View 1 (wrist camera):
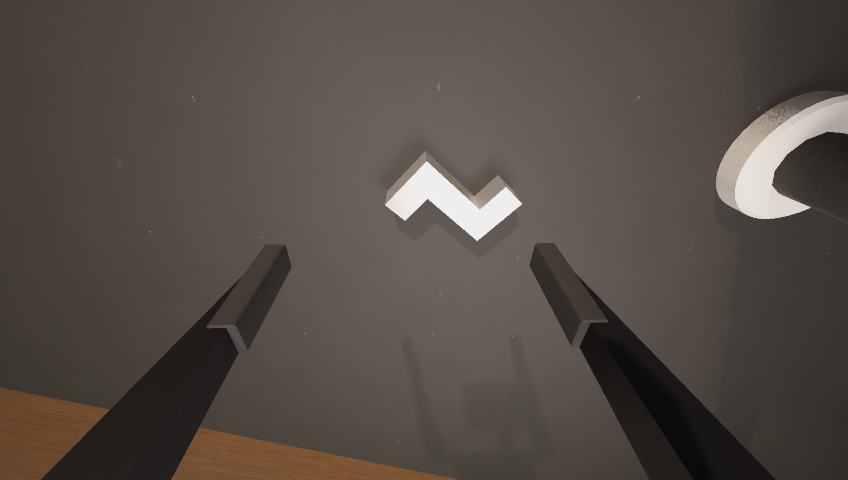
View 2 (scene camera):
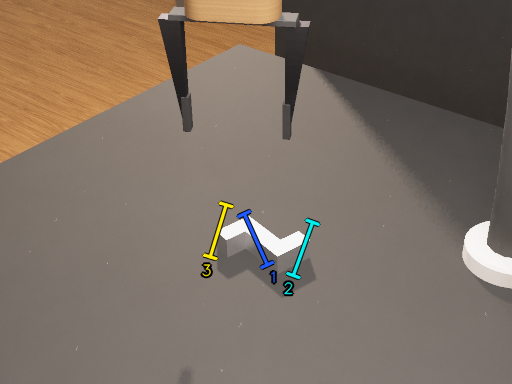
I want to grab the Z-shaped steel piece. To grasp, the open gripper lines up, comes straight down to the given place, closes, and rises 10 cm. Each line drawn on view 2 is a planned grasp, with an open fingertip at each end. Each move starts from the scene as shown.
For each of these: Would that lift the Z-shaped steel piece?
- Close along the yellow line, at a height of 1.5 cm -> No.
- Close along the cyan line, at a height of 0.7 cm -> No.
